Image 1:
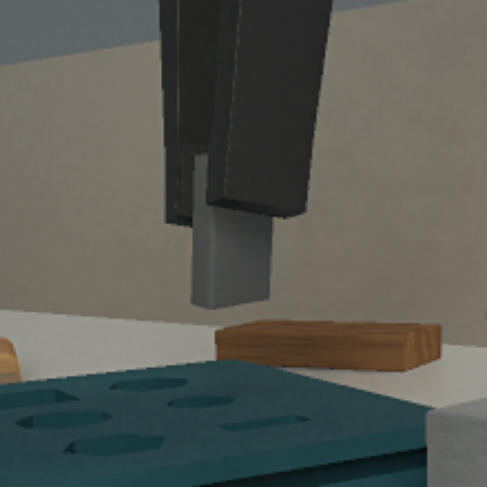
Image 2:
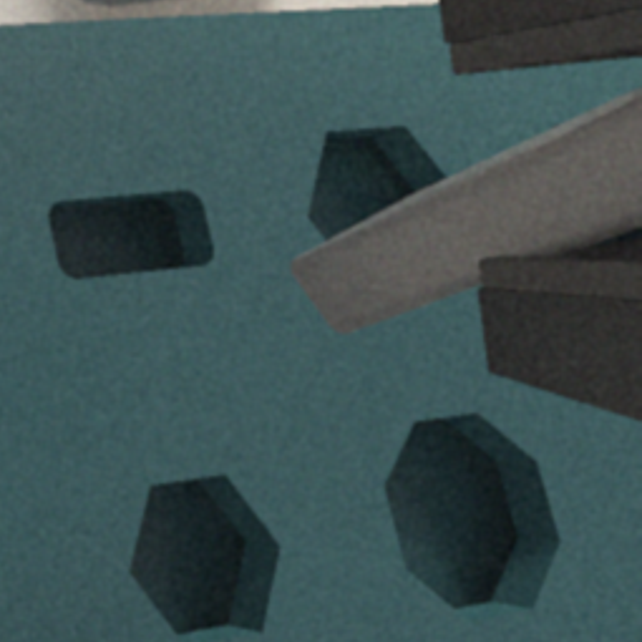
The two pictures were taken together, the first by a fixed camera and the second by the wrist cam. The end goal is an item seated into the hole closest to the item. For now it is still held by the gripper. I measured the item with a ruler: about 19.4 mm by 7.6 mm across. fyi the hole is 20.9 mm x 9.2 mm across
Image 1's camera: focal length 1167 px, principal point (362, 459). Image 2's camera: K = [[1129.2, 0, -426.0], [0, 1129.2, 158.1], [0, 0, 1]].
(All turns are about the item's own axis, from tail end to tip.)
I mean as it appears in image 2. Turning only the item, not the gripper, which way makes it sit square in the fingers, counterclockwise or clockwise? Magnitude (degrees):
17° clockwise
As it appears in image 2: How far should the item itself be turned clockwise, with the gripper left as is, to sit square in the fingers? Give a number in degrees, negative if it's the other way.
+17
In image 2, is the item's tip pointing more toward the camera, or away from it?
away
